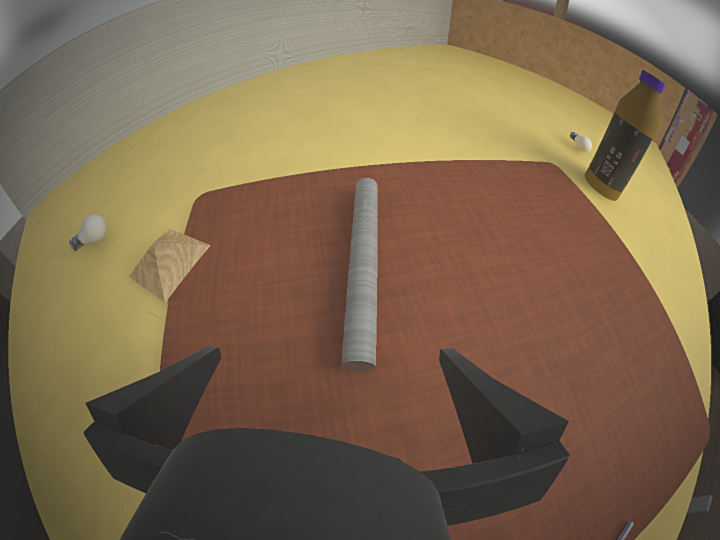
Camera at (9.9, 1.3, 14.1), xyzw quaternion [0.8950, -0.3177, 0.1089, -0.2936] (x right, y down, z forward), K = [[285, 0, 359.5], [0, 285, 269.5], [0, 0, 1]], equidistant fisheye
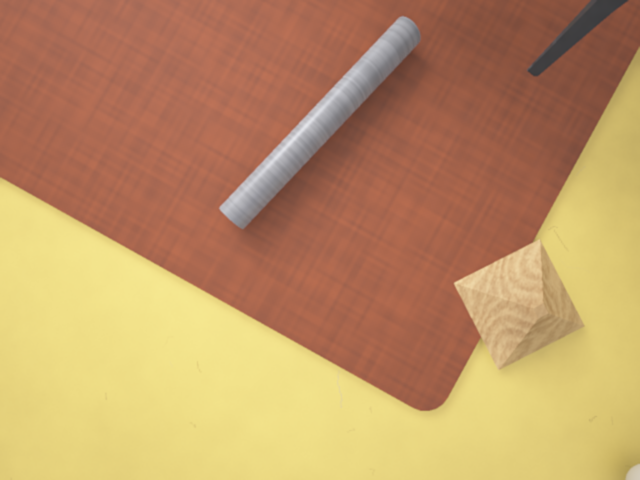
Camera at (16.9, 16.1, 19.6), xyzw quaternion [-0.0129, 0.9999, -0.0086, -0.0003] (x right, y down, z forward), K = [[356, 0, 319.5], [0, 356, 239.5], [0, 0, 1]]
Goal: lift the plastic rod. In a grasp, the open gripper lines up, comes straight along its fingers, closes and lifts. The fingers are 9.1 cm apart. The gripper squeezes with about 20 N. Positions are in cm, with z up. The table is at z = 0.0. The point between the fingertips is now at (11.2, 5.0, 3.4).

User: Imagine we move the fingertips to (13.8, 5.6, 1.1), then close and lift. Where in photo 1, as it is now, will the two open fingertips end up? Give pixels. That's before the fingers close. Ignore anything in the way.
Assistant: (275, 330) and (453, 328)

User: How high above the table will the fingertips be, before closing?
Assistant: 1.1 cm

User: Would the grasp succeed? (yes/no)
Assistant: yes

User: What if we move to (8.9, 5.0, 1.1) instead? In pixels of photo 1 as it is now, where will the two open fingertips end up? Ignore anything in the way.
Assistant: (204, 391) and (392, 401)

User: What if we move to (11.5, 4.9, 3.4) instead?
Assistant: (227, 348) and (445, 349)

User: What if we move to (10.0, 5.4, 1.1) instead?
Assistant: (217, 373) and (403, 379)

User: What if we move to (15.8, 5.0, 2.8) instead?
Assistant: (308, 302) and (495, 299)

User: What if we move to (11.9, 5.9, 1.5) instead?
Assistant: (240, 344) and (425, 345)

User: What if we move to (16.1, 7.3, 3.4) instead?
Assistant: (286, 260) and (468, 259)
